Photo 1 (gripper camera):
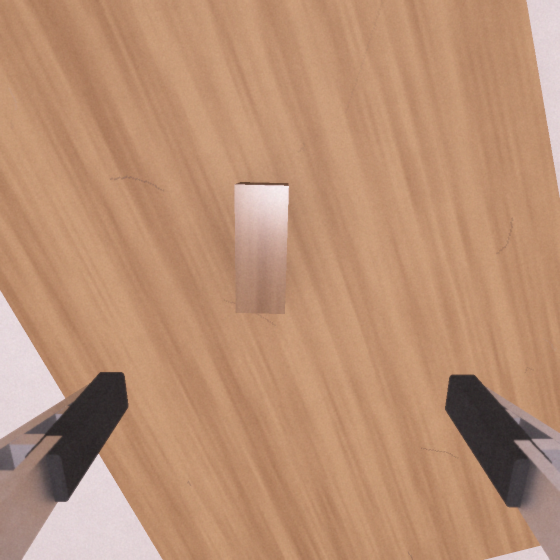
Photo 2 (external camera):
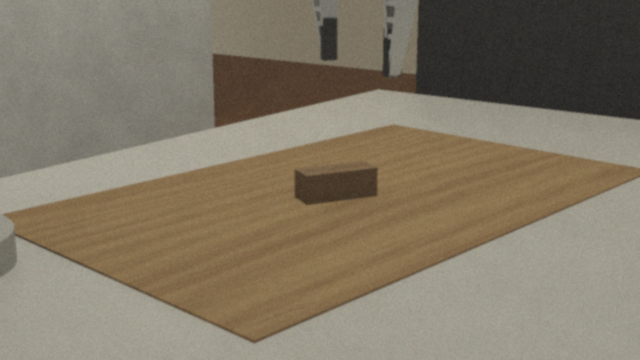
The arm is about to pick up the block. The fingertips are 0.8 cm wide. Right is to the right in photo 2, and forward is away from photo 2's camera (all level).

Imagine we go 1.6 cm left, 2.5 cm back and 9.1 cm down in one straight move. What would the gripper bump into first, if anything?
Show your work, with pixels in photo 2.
Path of the gripper's tip: [358, 67] to [334, 206]
Height above the table: 8.5 cm to -0.5 cm
After 9.1 cm, a finger hits the table at [311, 181].
Answer: The table
